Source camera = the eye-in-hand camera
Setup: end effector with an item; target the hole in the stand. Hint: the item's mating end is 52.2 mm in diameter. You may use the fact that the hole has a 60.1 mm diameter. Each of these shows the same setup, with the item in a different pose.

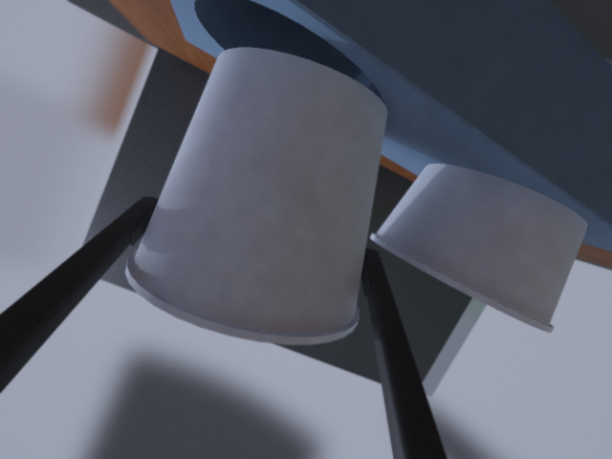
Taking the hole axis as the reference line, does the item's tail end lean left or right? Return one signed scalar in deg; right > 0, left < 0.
9.2
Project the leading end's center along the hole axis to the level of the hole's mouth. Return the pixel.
(310, 80)
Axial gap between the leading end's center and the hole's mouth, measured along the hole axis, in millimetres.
4.5 mm

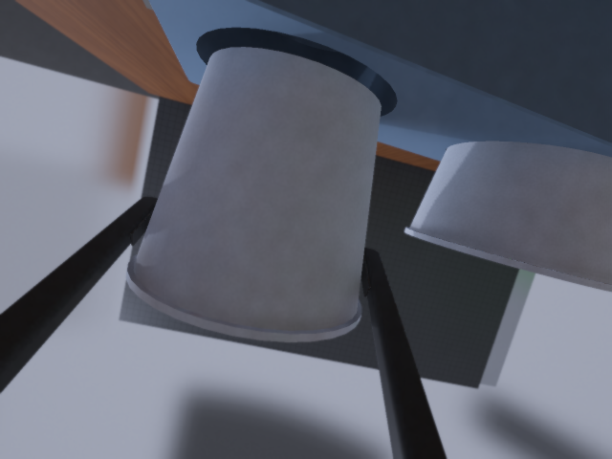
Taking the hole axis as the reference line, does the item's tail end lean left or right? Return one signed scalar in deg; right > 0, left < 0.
0.0
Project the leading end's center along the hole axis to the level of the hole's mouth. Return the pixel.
(298, 85)
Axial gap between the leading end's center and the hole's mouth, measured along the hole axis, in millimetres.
2.1 mm

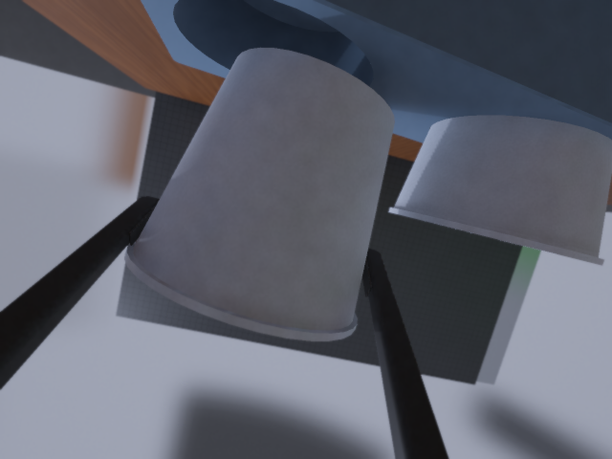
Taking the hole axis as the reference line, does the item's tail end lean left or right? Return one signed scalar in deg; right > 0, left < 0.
-6.7
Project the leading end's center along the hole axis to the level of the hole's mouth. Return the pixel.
(321, 72)
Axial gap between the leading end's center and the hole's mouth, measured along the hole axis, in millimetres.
8.9 mm

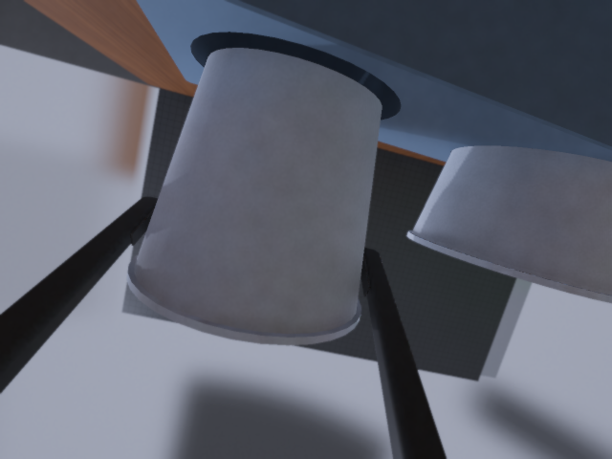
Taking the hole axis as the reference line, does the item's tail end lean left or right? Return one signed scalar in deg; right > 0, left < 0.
0.1
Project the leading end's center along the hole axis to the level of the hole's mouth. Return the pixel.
(296, 90)
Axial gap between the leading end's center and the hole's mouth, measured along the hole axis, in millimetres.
0.2 mm

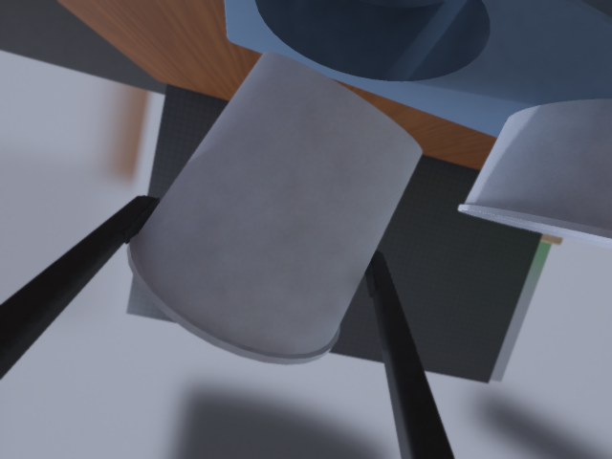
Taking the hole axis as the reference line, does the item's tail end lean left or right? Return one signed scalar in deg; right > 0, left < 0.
-16.9
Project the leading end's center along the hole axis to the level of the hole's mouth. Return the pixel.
(360, 40)
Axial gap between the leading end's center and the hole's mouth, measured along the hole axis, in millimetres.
18.8 mm

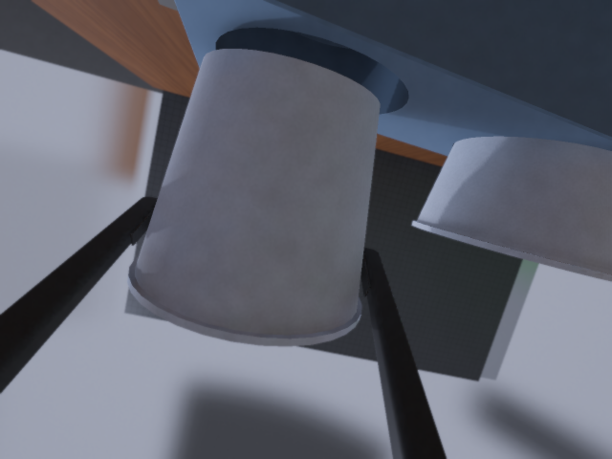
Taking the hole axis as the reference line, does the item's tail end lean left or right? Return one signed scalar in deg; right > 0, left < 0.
1.1
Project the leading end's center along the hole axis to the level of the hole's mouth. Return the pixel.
(298, 72)
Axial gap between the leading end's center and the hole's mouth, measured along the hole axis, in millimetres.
5.3 mm

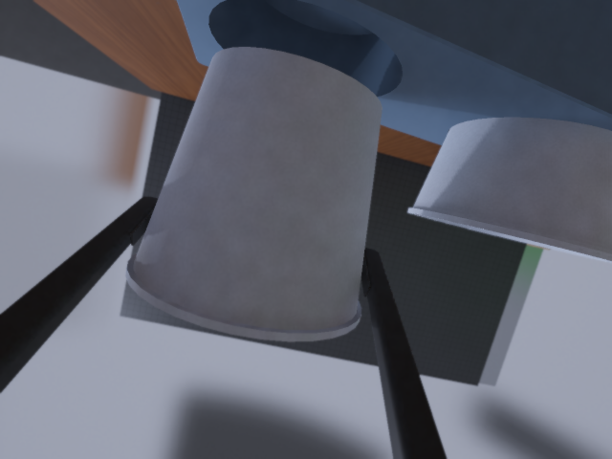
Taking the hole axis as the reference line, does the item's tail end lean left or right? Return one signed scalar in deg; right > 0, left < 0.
-0.4
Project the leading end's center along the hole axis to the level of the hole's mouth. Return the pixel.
(307, 56)
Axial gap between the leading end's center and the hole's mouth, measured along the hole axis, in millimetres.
10.9 mm

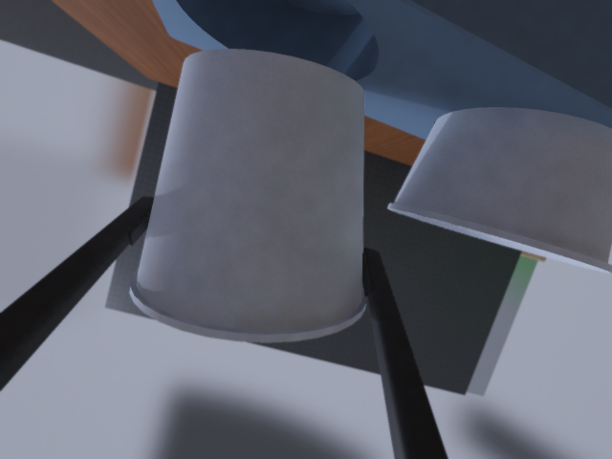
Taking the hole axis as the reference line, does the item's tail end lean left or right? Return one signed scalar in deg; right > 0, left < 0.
9.9
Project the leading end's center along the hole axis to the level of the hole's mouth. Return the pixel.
(290, 41)
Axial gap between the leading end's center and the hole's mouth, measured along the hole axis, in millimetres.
13.4 mm
